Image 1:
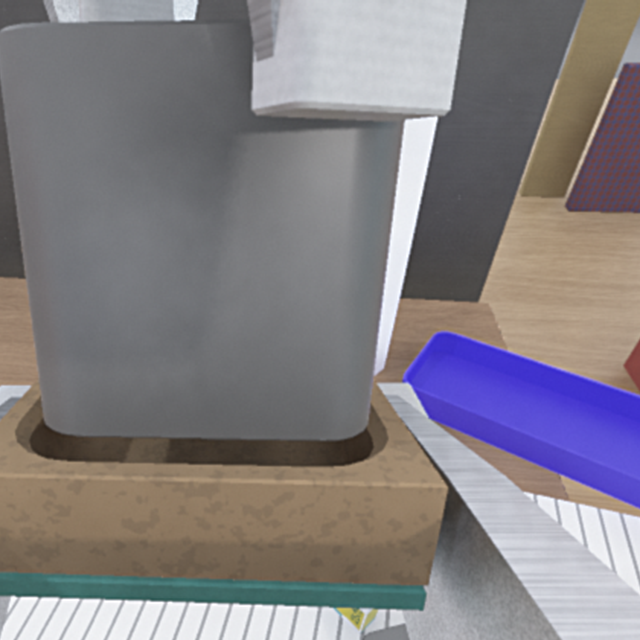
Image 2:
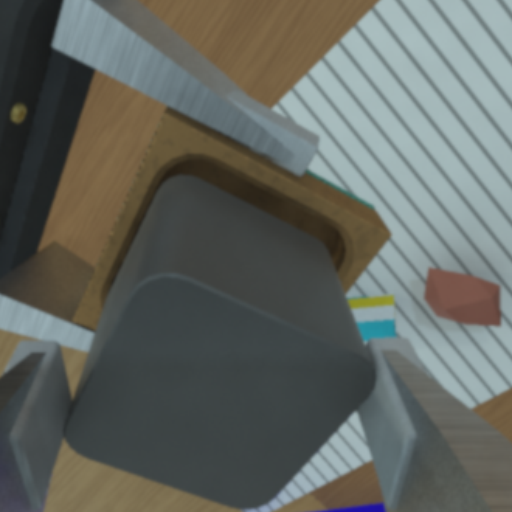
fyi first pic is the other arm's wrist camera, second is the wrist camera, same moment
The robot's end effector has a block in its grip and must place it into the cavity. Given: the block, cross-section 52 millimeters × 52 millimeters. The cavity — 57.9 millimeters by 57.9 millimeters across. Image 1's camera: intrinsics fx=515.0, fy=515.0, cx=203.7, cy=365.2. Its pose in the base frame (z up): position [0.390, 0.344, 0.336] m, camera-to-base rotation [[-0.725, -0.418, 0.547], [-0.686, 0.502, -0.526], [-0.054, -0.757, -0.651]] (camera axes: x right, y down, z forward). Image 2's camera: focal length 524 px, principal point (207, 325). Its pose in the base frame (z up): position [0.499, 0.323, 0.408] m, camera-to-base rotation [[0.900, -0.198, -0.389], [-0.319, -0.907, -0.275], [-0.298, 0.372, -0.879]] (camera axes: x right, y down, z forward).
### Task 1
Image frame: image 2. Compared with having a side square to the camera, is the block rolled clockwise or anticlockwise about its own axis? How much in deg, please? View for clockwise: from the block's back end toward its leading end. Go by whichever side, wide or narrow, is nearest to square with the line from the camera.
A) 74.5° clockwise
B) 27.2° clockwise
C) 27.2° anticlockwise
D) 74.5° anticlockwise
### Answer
B
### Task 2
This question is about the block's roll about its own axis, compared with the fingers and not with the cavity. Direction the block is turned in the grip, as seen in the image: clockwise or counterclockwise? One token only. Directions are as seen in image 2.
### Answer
clockwise
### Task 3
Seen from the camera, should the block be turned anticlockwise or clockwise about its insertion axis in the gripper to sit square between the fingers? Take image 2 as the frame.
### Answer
Anticlockwise
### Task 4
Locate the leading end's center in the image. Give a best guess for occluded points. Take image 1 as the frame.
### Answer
(208, 375)
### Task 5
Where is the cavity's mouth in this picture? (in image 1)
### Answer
(204, 382)
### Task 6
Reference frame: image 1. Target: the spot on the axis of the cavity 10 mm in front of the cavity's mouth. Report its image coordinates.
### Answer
(204, 334)
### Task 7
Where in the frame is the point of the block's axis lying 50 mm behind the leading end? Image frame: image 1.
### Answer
(208, 86)
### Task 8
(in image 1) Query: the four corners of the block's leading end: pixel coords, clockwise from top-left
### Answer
(107, 334), (318, 336), (374, 442), (33, 435)
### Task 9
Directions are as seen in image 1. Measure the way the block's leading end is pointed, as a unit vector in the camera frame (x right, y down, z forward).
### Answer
[0.00, 0.93, 0.36]
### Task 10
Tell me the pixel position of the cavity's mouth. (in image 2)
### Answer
(223, 281)
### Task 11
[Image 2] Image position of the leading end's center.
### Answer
(213, 284)
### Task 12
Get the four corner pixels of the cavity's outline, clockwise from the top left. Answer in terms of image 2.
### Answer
(176, 146), (362, 243), (258, 382), (96, 315)
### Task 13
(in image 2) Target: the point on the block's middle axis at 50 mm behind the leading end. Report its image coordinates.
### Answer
(212, 401)
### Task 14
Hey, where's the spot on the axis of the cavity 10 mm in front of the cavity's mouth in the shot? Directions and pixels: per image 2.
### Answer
(223, 298)
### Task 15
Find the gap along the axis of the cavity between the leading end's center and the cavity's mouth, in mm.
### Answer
2.6 mm
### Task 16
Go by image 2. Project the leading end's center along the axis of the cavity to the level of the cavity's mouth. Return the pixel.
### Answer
(214, 279)
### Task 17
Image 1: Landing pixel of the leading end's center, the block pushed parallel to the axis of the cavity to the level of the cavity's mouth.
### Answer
(208, 387)
